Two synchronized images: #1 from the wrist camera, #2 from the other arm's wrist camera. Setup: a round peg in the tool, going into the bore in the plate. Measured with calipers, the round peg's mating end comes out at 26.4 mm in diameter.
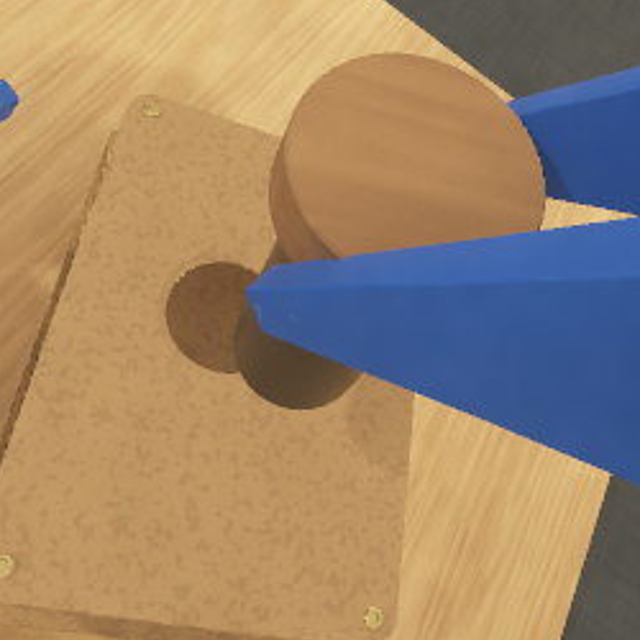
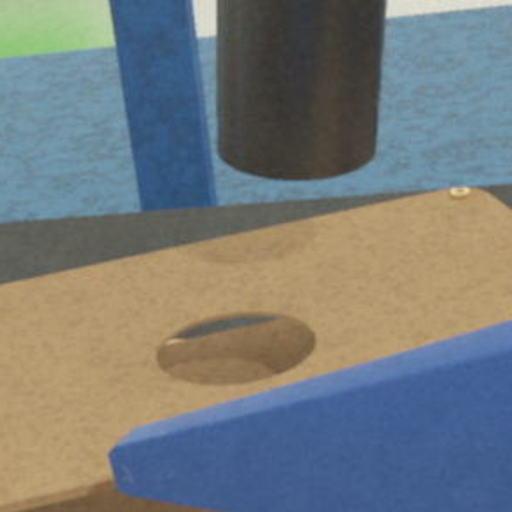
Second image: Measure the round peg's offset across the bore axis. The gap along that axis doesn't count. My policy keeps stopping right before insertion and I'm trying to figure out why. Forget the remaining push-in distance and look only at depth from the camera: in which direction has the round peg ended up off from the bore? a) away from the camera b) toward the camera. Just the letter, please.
a

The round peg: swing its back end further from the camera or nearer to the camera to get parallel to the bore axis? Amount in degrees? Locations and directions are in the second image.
Further, 5 deg

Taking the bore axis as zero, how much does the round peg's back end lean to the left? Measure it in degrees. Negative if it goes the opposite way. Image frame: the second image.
-6

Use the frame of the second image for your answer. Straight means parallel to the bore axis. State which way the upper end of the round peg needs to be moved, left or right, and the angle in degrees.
Left, 6 degrees
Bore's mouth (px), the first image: (228, 313)
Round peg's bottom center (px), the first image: (300, 343)
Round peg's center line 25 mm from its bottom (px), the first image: (331, 298)
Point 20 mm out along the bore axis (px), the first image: (255, 276)
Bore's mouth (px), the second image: (235, 342)
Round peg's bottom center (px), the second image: (296, 147)
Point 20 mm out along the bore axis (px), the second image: (221, 231)
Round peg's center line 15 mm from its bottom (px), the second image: (299, 56)
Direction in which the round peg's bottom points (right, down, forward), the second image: [0.03, 0.78, 0.63]
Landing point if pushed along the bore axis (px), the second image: (309, 300)
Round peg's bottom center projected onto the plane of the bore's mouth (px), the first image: (257, 391)
